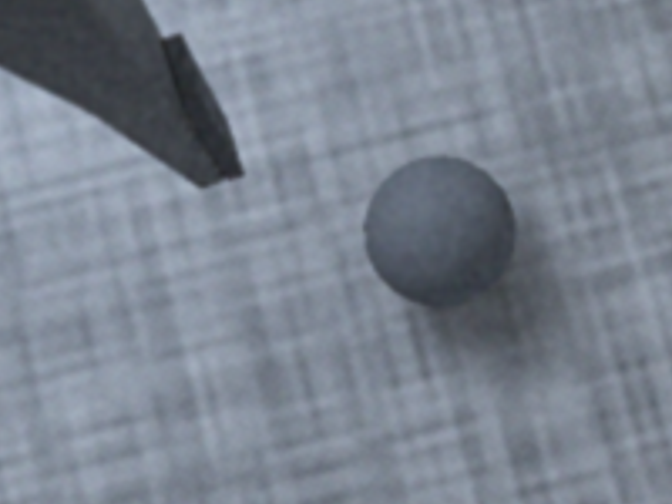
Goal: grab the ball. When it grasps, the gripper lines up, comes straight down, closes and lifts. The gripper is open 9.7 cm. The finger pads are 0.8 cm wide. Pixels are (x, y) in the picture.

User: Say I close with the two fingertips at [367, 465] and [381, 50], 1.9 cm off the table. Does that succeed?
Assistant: No.
